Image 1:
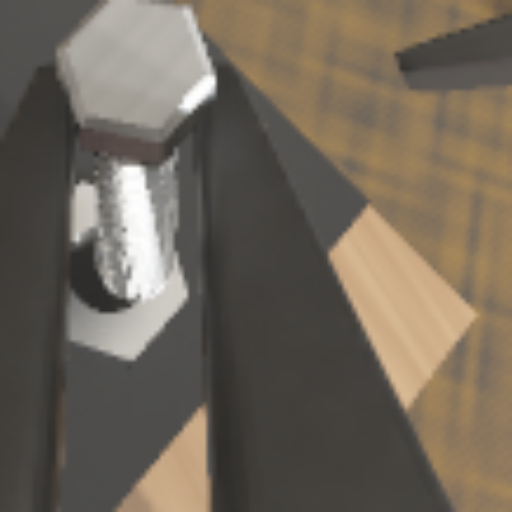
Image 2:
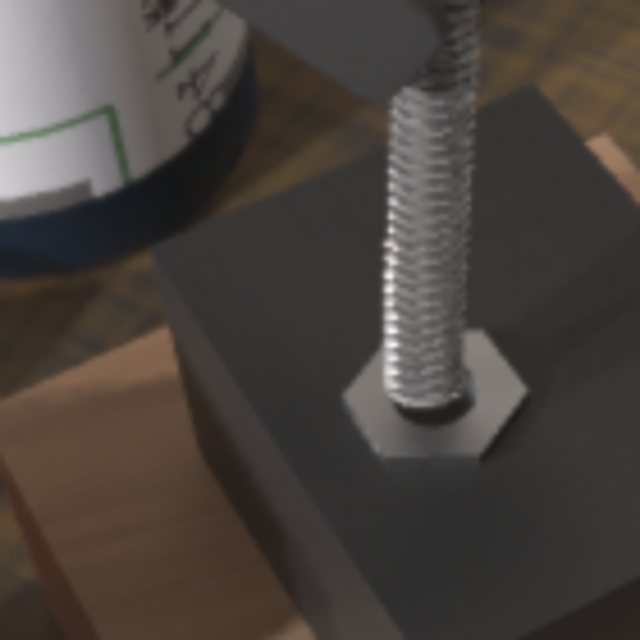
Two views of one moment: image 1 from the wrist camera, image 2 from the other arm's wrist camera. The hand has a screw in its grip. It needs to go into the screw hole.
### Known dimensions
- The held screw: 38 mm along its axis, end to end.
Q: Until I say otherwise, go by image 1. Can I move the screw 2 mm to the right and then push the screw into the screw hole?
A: No. That move goes the wrong way. Tilt the screw's tail end 19° to the right, pivoting on its leading end. Shift the screw 2 mm to the left. Then push it straight in.
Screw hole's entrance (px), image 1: [106, 269]
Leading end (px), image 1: [135, 263]
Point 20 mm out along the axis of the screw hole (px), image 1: [192, 178]
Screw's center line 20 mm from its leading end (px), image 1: [135, 166]
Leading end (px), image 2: [422, 387]
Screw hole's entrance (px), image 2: [435, 392]
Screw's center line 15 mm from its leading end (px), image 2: [428, 208]
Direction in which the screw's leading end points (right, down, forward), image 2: [-0.11, 0.87, 0.49]
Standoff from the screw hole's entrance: 2 mm
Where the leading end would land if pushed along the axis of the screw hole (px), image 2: [425, 408]
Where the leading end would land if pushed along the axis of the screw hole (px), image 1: [125, 273]

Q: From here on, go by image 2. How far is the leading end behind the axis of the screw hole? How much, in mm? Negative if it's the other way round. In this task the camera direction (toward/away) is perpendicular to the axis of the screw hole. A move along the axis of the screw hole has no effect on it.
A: -1
